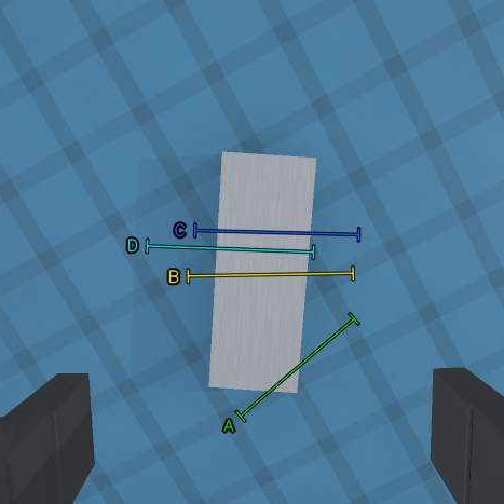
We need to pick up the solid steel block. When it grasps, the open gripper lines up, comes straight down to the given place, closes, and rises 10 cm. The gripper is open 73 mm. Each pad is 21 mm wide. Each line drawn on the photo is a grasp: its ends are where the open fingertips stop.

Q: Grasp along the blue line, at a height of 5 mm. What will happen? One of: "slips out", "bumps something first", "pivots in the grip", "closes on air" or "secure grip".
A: secure grip
